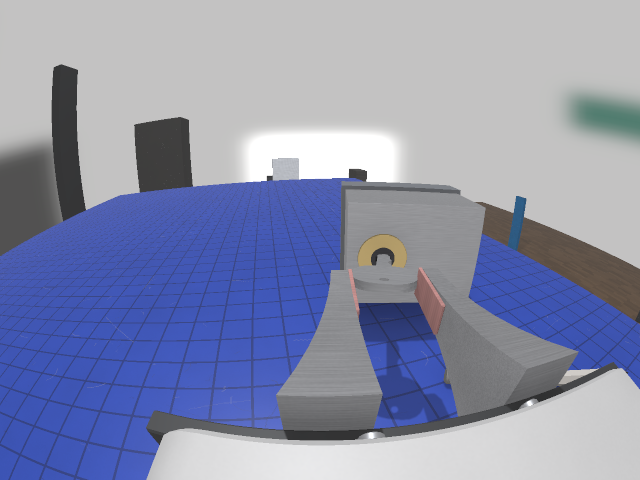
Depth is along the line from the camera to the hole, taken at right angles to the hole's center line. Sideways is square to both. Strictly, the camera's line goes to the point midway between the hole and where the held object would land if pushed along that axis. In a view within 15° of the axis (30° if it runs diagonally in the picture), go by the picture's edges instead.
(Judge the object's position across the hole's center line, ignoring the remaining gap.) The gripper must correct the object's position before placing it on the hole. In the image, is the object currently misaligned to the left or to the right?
To the right

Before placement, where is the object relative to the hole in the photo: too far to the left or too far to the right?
It's too far to the right.

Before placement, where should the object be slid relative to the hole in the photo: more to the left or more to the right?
It should be slid more to the left.

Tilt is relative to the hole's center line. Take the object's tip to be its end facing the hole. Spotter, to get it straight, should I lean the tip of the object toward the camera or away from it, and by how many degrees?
Toward the camera, 13°

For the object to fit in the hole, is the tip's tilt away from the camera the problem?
Yes

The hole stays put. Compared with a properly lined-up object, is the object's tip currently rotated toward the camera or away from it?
The tip is rotated 13° away from the camera.

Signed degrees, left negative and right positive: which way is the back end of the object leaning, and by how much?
-5°

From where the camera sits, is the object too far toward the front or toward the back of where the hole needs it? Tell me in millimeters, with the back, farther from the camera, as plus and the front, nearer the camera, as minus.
-2.5 mm
